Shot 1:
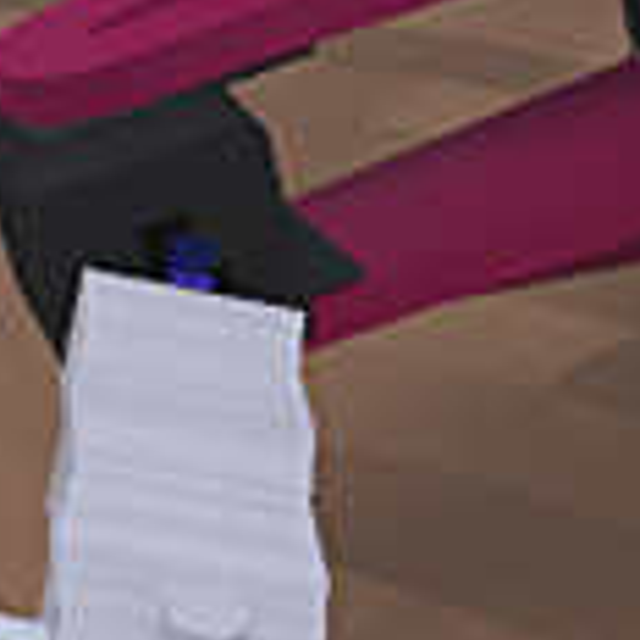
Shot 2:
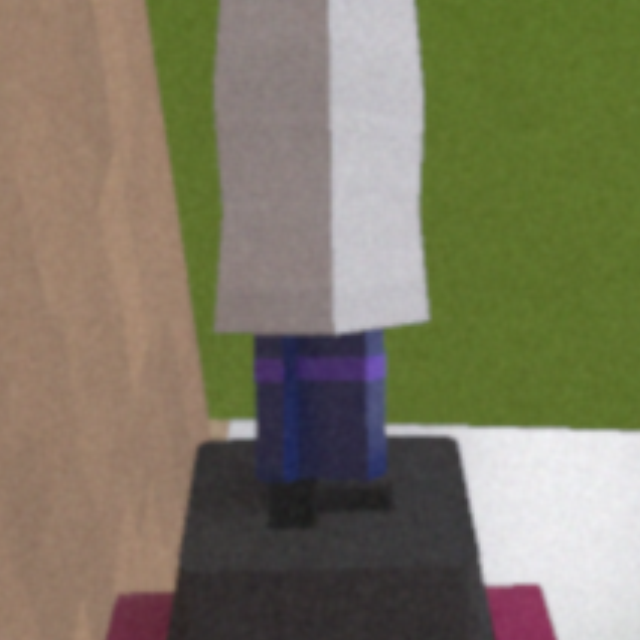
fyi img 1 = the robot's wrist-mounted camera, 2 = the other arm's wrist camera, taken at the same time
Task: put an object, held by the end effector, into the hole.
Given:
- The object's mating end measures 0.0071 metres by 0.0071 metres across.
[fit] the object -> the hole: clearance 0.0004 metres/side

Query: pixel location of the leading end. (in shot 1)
(182, 278)
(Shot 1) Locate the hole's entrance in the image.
(175, 271)
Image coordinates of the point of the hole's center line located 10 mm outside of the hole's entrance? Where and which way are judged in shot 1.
(217, 326)
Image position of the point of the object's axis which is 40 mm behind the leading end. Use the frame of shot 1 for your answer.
(177, 616)
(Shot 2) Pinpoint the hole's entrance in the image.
(328, 497)
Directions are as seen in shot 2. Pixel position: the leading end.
(328, 475)
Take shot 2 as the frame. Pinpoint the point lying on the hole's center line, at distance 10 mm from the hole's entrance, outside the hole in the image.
(326, 352)
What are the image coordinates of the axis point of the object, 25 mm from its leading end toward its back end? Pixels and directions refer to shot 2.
(323, 95)
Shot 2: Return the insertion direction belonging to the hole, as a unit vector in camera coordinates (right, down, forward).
[0.01, 0.99, 0.16]
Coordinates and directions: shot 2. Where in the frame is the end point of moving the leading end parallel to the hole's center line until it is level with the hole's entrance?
(328, 497)
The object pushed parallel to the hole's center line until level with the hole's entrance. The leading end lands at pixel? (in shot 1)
(176, 270)
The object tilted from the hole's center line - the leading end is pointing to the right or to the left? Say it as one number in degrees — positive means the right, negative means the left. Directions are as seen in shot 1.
17
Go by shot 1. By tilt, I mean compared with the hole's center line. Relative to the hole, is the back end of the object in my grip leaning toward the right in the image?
No
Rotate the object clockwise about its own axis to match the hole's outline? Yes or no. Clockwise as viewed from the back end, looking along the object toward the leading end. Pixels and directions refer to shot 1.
No
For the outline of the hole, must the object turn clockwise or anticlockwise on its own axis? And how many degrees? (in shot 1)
Anticlockwise, 26°
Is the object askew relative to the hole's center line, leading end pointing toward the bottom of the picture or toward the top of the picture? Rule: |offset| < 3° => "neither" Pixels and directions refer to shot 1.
Up
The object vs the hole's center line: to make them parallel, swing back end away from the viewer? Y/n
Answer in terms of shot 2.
No
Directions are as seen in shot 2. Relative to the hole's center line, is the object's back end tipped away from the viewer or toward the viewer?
Away
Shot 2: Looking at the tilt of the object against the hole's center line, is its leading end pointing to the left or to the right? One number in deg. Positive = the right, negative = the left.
0
